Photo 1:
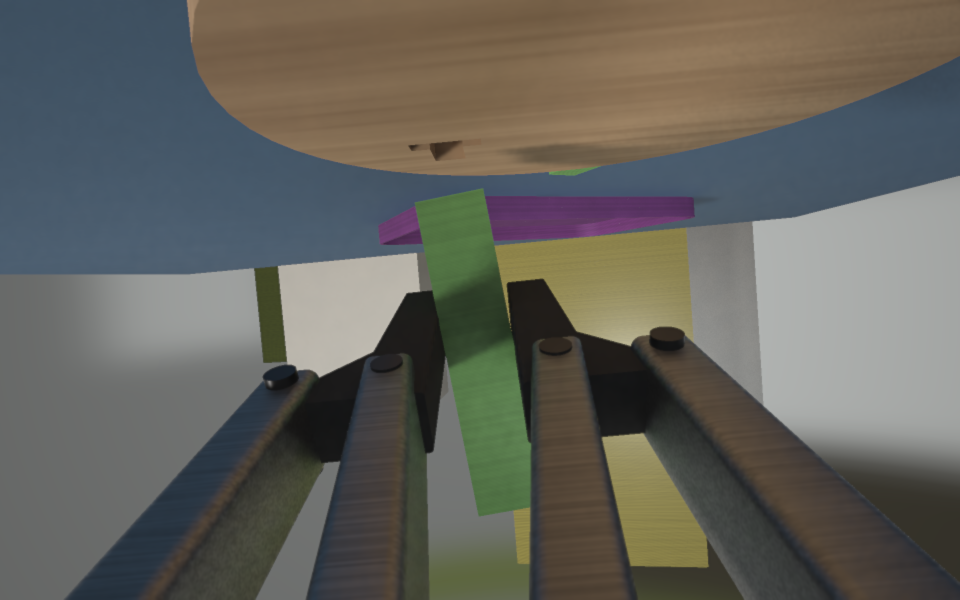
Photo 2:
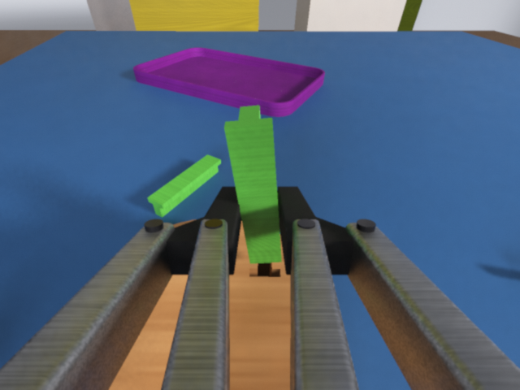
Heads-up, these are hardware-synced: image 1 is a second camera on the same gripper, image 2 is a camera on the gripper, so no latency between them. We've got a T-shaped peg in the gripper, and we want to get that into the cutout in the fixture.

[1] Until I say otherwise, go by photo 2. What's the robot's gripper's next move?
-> Tilt the T-shaped peg's tail end 7 degrees right, pivoting on its tip. Then guide it straight in.

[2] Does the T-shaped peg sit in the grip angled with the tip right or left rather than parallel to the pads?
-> Right
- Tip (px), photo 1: [451, 200]
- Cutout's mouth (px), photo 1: [447, 151]
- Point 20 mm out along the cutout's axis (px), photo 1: [456, 255]
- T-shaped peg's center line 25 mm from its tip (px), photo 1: [477, 326]
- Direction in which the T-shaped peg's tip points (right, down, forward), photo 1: [-0.20, -0.98, -0.04]
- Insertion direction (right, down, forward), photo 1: [-0.08, -1.00, -0.04]
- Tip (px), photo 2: [265, 250]
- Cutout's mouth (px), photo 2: [264, 263]
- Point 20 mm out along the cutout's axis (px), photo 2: [266, 233]
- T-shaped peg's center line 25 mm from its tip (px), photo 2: [260, 206]
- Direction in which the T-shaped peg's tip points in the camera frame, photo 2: [0.09, 0.76, 0.64]
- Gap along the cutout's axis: 9 mm
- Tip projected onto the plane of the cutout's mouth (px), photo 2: [264, 263]
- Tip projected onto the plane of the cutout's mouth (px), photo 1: [447, 151]

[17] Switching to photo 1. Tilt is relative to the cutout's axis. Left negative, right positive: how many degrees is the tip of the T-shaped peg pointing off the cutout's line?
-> -7°

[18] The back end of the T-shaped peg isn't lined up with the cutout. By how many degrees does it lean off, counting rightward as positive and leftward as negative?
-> +7°

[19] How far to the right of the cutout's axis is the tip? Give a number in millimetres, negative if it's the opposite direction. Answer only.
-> 0
